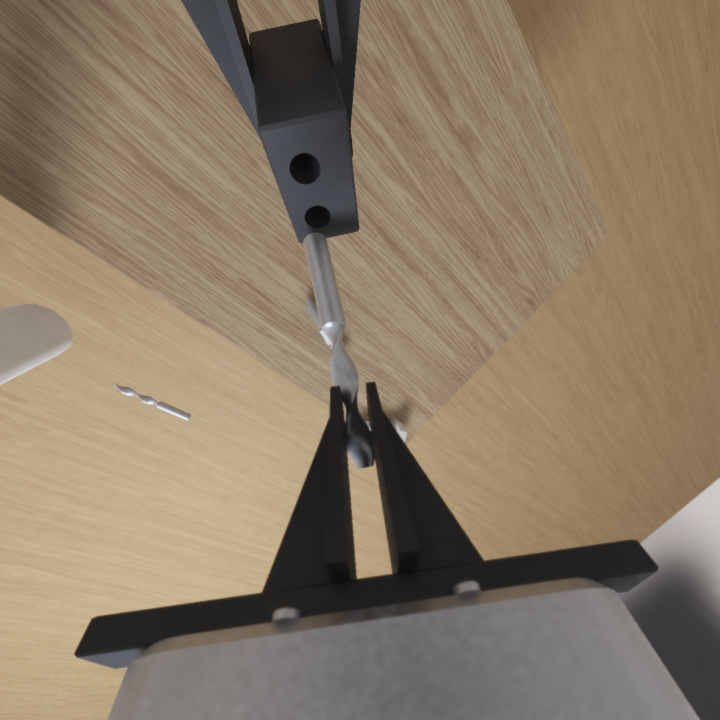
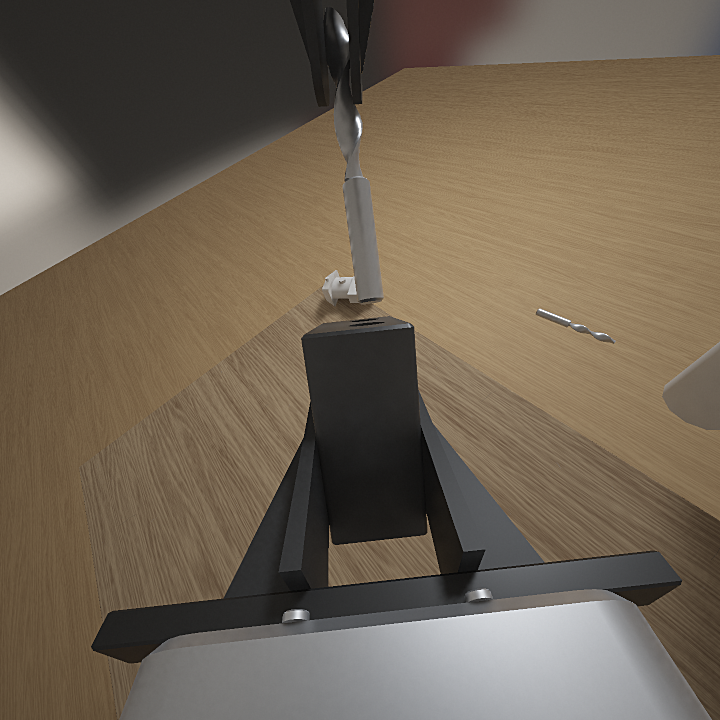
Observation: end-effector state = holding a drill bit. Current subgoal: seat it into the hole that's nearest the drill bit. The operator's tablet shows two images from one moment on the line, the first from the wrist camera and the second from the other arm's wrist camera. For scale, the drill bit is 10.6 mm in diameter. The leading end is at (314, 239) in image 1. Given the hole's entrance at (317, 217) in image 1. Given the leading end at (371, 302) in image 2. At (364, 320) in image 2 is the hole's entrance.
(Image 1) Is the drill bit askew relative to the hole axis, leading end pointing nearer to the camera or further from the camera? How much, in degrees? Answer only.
6° nearer
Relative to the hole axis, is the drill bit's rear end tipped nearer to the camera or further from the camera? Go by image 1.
Further
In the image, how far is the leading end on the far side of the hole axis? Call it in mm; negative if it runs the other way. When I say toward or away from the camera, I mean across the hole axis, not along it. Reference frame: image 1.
+5.8
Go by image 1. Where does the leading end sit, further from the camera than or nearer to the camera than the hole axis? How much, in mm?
5.8 mm further
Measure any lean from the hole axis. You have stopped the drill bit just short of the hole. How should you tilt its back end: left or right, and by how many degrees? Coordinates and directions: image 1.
Left, 2°
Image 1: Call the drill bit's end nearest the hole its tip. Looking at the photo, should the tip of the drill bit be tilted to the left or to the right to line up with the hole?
To the right.
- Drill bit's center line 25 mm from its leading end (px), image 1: (325, 286)
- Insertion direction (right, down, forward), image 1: [-0.19, -0.91, 0.37]
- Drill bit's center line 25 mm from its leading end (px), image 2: (362, 237)
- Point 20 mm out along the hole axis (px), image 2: (358, 265)
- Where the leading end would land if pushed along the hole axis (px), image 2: (372, 318)
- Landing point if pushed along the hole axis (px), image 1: (312, 229)
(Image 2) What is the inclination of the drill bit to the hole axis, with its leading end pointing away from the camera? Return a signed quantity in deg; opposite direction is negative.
-6
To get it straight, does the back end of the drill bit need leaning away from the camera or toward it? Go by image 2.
Toward the camera
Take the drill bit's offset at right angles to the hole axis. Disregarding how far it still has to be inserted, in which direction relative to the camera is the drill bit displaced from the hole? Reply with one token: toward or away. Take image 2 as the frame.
away
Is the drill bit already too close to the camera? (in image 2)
No
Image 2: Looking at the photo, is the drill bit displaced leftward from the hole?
No
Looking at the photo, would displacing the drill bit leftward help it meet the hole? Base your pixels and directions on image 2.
Yes
